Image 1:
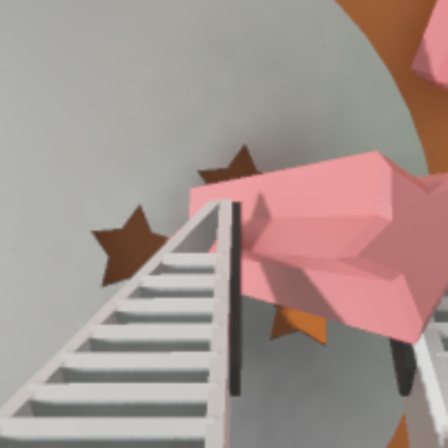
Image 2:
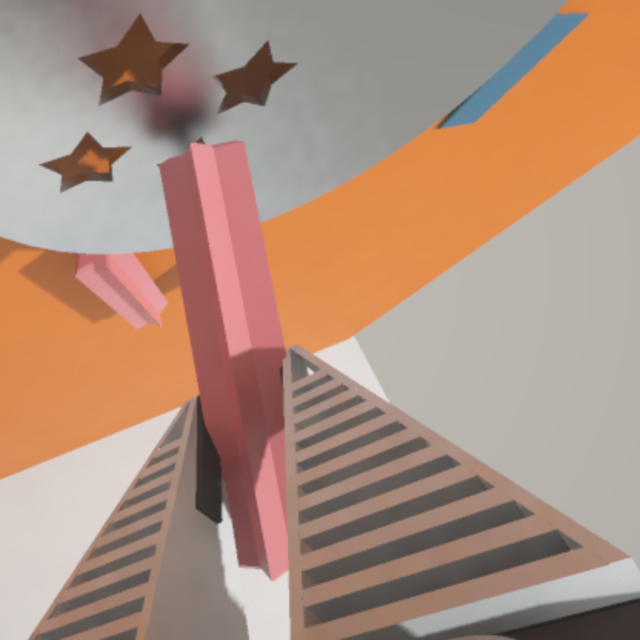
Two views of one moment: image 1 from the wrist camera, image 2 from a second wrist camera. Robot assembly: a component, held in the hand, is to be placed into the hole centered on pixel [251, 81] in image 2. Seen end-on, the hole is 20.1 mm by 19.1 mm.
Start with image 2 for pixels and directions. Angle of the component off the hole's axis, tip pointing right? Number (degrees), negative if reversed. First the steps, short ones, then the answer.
Tip at (203, 153)
50 mm back along its center line: (245, 377)
If it were straight, that would be at (304, 359)
The difference has a component of 66.7 px left
At about 4.92 px/mm, that's 66.7 / 4.92 = 13.6 mm
Its tail end leans asin(13.6 / 50) = 16° that way, so its tip points right
Answer: 16

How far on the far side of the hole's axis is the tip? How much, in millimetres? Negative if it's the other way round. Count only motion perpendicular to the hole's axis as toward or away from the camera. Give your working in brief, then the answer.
Image 2: tip at (203, 153), hole at (251, 81)
Image 1: tip at (211, 232), hole at (133, 251)
Let g be the gap along the axis, d the offset away from image 2's camera, and s the offset to the right in image 2
s ≈ -16.0 mm
In image 2 it looks 7.2 mm out along the axis: 0.82 g + 0.57 d + 0.05 s = 7.2
In image 1 it looks -13.7 mm out along the axis: 0.21 g - 0.83 d + 0.51 s = -13.7
Solving: g = 4.4 mm, d = 7.8 mm
Answer: 7.8

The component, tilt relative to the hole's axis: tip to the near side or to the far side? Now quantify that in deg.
10 degrees to the near side
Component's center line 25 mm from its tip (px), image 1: (246, 233)
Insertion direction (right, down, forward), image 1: [0.00, 0.11, 0.99]
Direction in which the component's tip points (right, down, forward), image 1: [-0.30, 0.22, 0.93]
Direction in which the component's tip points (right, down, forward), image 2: [-0.18, -0.98, 0.11]
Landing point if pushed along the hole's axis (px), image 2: (196, 137)
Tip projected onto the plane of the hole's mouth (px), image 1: (211, 229)
